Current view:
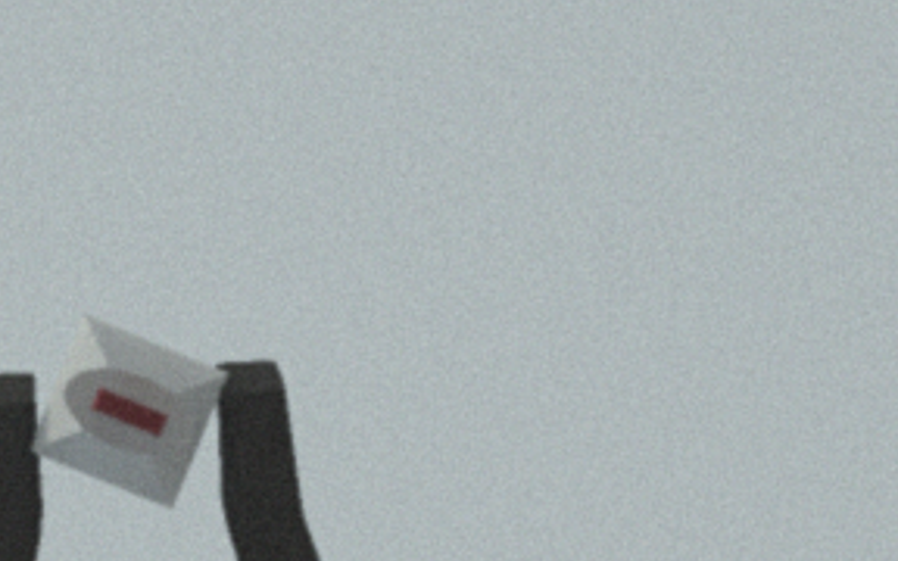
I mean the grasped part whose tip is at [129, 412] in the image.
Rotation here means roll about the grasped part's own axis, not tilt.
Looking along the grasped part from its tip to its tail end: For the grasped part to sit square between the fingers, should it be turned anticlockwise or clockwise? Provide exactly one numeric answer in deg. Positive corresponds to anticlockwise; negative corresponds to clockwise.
25

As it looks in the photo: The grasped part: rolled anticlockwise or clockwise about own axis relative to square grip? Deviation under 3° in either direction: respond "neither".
clockwise

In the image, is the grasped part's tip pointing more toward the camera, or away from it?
toward

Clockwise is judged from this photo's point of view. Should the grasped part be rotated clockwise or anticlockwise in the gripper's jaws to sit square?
anticlockwise
